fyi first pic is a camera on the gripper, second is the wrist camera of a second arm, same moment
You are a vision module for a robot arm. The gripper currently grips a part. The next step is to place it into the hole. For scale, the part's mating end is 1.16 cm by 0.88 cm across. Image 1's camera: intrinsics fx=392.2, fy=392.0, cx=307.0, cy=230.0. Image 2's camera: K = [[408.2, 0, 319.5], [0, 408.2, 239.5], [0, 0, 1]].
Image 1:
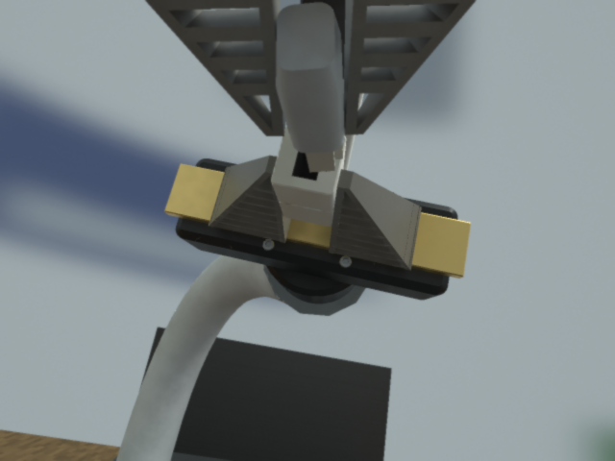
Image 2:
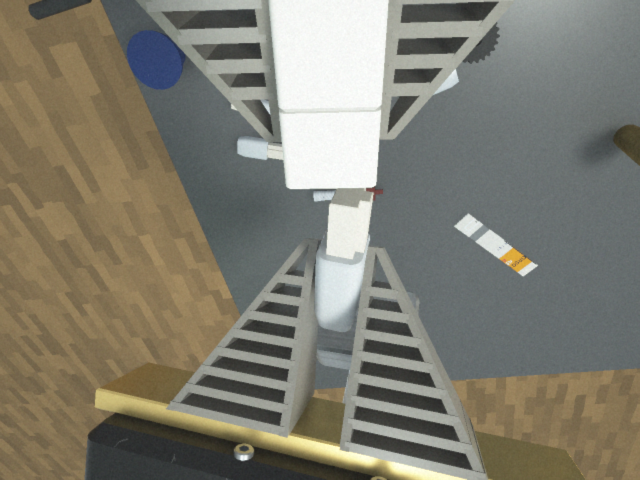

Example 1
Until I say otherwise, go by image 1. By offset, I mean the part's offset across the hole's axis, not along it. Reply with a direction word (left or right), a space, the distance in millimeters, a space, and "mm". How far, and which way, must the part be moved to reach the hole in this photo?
left 3.8 mm
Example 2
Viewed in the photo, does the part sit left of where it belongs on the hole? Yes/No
No
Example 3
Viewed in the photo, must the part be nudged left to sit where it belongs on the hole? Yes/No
Yes
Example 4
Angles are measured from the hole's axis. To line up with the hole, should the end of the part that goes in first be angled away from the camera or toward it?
away
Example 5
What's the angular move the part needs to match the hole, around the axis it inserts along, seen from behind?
14 degrees clockwise
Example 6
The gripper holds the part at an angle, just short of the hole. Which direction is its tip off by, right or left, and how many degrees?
Right, 3 degrees
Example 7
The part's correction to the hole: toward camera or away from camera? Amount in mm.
Away from camera, 1.9 mm.
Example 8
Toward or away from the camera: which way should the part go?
Away from the camera
